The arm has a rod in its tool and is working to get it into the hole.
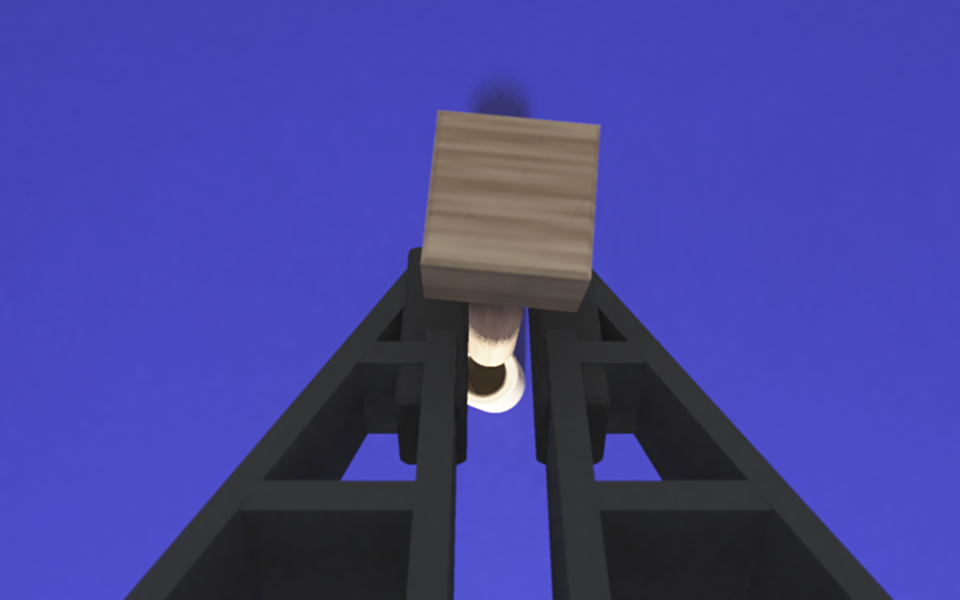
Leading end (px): [490, 342]
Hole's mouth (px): [482, 372]
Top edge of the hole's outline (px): [482, 348]
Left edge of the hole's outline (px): [459, 372]
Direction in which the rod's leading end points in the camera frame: [-0.03, 0.28, 0.96]
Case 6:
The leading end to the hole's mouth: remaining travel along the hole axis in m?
Unclear when looking along the axis: about 0.0230 to 0.0410 m. A side view would help.
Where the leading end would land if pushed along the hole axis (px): [505, 361]
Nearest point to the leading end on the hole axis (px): [463, 355]
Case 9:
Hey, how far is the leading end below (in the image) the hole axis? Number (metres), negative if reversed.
-0.0018
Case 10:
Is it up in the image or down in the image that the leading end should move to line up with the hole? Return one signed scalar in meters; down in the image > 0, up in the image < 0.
0.0018
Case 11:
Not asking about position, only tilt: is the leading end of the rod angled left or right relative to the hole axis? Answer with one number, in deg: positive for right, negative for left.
-6
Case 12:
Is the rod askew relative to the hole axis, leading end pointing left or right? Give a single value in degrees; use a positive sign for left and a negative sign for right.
6
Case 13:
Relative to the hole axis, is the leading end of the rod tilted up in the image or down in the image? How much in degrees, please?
Down, 8°
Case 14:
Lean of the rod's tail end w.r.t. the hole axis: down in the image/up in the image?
Up
